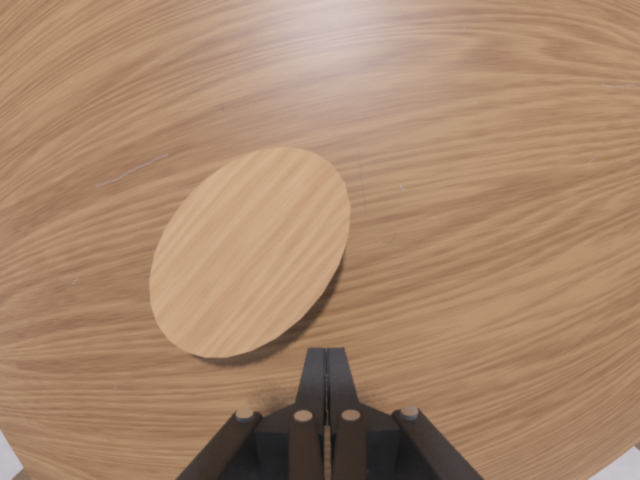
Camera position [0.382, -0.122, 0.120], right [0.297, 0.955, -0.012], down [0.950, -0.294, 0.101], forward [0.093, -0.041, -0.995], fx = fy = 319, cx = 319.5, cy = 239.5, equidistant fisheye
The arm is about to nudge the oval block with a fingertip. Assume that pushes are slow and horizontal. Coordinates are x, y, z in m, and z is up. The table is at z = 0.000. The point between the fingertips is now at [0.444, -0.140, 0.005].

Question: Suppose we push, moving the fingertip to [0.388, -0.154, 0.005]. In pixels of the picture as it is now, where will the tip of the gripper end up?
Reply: [248, 250]

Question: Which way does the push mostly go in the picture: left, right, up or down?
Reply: up

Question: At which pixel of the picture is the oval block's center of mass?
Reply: [246, 255]

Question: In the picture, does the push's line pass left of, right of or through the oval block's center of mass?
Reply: Through it

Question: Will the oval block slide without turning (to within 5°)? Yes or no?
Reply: Yes

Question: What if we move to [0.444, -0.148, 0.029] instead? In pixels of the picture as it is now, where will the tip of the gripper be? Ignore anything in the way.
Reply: [304, 409]

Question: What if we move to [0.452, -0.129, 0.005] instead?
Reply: [357, 379]
